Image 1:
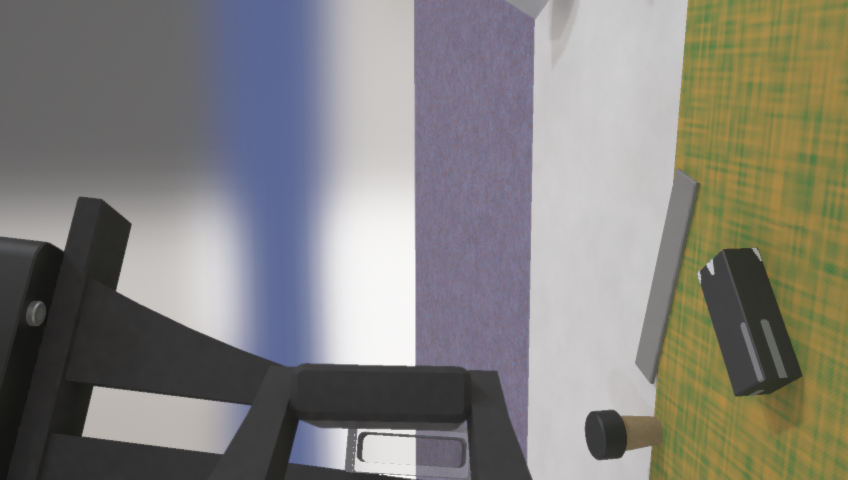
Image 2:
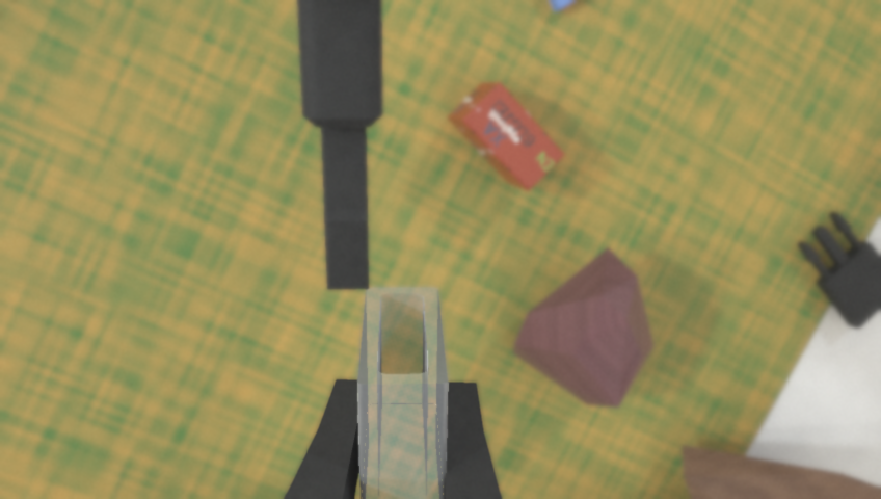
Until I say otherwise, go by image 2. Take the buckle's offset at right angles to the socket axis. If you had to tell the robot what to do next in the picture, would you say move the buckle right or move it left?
I'd say move it right.
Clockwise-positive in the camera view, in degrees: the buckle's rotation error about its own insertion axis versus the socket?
-2°
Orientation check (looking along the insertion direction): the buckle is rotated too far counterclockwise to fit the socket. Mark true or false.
True
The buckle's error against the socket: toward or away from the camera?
Toward
